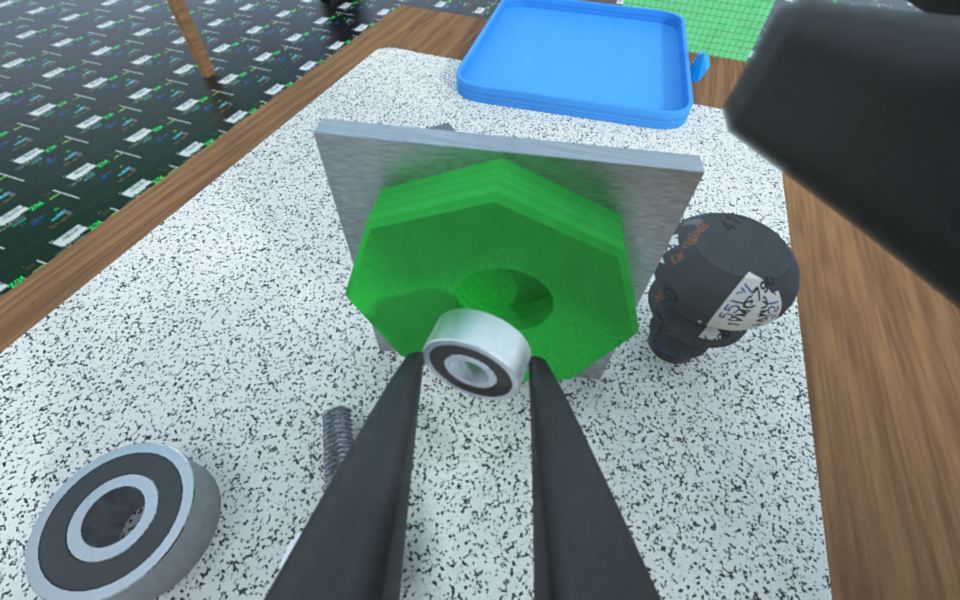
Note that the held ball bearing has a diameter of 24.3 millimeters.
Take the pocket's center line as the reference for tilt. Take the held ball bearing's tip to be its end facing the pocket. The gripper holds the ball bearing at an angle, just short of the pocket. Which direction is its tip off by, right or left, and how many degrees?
Right, 12.2 degrees

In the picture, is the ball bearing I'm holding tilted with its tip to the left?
No

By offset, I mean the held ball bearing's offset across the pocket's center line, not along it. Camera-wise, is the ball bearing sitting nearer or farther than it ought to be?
farther

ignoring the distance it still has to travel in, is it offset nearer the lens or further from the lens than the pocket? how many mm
further from the lens, 2.5 mm

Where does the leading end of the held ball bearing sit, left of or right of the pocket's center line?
Left

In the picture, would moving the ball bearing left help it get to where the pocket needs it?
No

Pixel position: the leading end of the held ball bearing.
x=483, y=341

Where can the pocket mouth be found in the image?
x=503, y=302

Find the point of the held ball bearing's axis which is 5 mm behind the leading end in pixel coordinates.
x=475, y=358

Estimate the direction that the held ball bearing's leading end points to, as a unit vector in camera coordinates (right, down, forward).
[0.35, -0.73, 0.59]

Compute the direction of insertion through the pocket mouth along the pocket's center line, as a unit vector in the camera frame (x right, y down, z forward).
[0.14, -0.78, 0.62]

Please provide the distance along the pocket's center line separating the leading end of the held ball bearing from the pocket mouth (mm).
11.1

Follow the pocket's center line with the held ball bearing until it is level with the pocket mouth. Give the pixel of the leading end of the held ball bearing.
x=489, y=306
